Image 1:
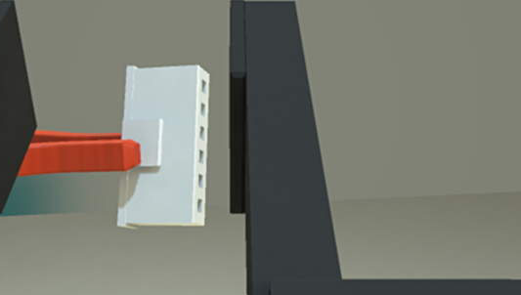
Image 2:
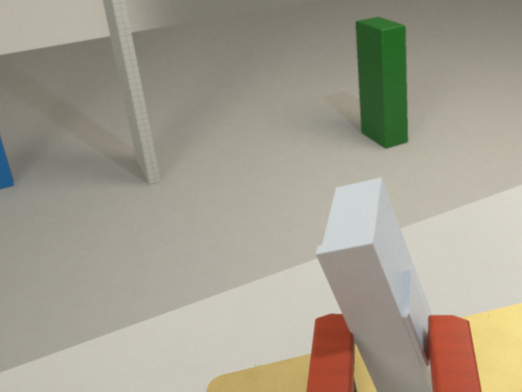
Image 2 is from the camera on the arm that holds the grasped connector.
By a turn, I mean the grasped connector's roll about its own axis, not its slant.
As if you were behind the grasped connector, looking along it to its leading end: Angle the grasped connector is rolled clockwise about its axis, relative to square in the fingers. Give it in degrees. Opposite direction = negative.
-17
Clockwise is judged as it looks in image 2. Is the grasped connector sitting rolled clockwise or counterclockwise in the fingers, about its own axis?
Counterclockwise
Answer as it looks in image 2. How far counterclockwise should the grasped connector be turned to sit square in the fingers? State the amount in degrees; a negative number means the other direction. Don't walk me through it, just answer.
-17
